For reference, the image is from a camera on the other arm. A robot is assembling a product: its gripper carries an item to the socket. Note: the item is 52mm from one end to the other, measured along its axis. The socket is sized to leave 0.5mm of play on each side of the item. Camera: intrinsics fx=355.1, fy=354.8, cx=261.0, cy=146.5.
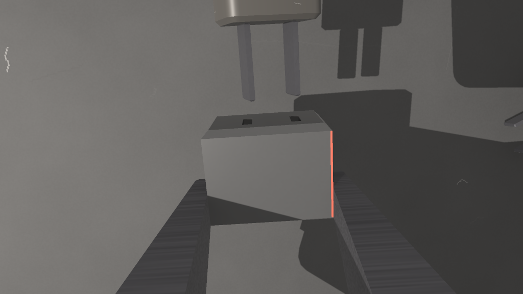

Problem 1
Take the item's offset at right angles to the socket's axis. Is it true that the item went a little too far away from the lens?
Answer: Yes
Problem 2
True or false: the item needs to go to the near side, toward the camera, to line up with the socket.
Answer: True
